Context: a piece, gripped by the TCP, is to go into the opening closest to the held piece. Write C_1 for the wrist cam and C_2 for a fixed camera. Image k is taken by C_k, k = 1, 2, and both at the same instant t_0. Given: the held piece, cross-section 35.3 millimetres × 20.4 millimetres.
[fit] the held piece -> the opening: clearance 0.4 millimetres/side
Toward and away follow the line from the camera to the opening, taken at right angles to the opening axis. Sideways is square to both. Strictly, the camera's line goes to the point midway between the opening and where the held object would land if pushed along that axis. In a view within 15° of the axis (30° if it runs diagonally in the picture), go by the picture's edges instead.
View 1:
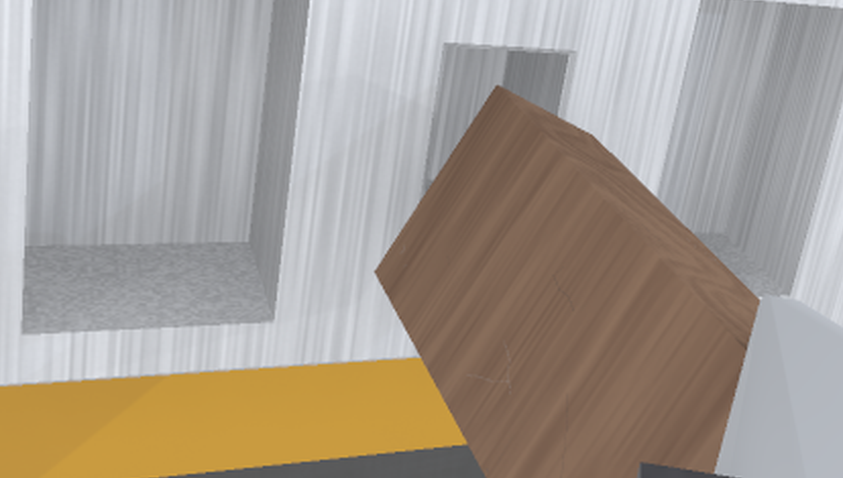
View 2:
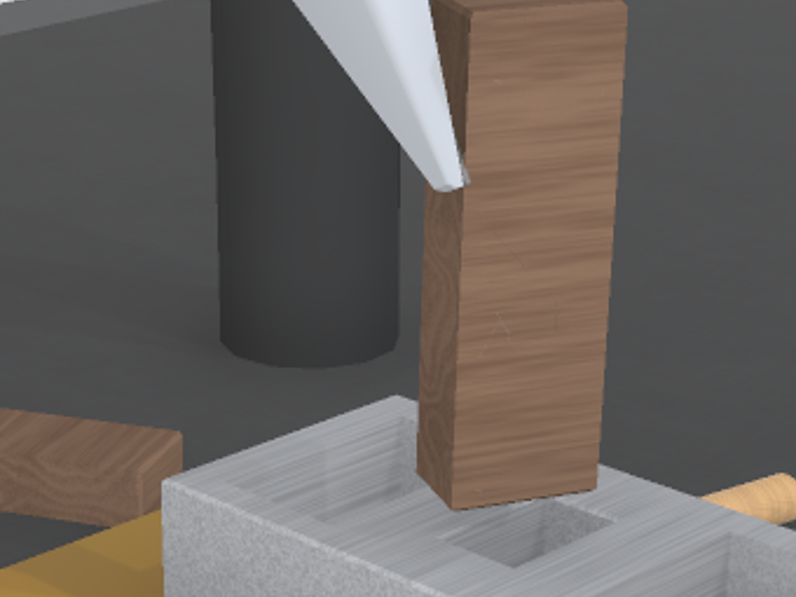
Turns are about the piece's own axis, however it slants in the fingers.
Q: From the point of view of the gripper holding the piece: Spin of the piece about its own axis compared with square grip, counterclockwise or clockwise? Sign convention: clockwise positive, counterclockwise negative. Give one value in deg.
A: 24.8
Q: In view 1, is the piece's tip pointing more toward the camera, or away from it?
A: away
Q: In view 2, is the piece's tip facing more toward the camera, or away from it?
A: away
